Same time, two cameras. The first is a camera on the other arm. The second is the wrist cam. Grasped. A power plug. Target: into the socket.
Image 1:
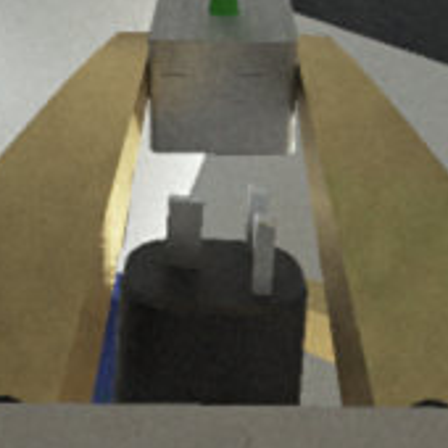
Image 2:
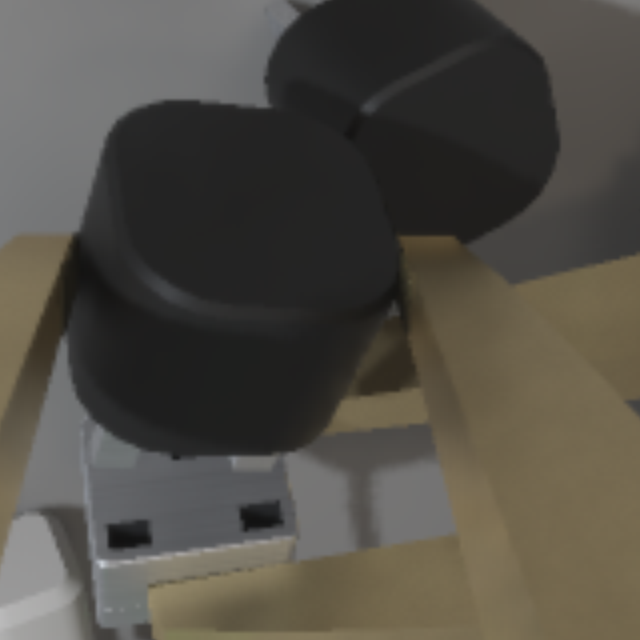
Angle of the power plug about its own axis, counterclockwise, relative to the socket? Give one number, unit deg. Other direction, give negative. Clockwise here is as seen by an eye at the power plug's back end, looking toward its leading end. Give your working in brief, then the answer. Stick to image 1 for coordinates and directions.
Across its leading end, its midline runs from (168, 195) to (270, 201)
Matched to the socket, that would run from (168, 195) to (271, 201)
So it's rolled about 1° clockwise
Final answer: -1
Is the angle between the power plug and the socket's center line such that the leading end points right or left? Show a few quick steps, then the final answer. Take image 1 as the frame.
Leading end at (219, 198)
30 mm back along its center line: (210, 329)
If it were straight, that would be at (217, 313)
The difference has a component of 6.6 px left
At about 4.37 px/mm, that's 6.6 / 4.37 = 1.5 mm
Its back end leans asin(1.5 / 30) = 3° that way, so its leading end points right
Final answer: Right
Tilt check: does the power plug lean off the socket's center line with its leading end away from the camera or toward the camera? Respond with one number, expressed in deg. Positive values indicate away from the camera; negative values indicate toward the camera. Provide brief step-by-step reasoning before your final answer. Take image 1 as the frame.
Leading end at (219, 198)
30 mm back along its center line: (210, 329)
If it were straight, that would be at (217, 313)
The difference has a component of 19.4 px toward the camera
At about 2.85 px/mm, that's 19.4 / 2.85 = 6.8 mm
Its back end leans asin(6.8 / 30) = 13° that way, so its leading end points away from the camera
Final answer: 13
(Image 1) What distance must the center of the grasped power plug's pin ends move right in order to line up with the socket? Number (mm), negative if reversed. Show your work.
Leading end at (219, 198), socket at (221, 118)
Gap along the axis ≈ 21.1 mm
Pushed straight in, it lands at (221, 112)
Its miss has a component of 0.7 px left
Scale that way ≈ 4.65 px/mm
Offset = 0.7 / 4.65 = 0.2 mm
Final answer: 0.2
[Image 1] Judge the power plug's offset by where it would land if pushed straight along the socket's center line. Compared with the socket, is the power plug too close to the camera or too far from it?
Too far
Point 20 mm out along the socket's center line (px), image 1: (220, 201)
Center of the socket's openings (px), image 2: (187, 474)
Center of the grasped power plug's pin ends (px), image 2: (173, 408)
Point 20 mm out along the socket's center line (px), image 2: (191, 411)
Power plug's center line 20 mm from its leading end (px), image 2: (205, 328)
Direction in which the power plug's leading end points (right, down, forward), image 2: [-0.31, 0.71, 0.63]
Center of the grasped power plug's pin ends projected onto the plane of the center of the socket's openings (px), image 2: (170, 476)
